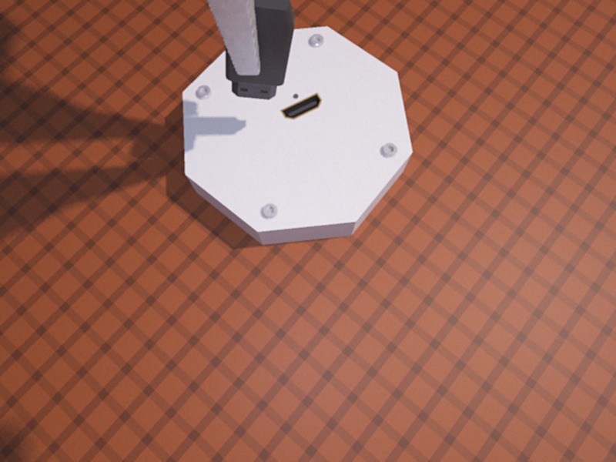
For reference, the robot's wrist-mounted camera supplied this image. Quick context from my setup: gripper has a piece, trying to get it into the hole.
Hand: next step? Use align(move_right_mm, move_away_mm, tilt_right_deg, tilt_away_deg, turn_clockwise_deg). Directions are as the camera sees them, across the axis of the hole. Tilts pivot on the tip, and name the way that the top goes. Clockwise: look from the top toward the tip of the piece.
align(15.9, 4.8, -10, -1, -29)
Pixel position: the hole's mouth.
(302, 107)
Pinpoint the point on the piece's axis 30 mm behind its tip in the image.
(260, 21)
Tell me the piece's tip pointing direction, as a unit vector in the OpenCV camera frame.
[-0.17, 0.32, 0.93]
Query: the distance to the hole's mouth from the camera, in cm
17.0 cm
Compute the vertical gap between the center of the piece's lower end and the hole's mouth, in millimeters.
18.7 mm
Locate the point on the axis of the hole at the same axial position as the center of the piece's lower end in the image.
(302, 75)
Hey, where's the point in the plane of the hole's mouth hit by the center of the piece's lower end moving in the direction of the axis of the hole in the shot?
(259, 123)
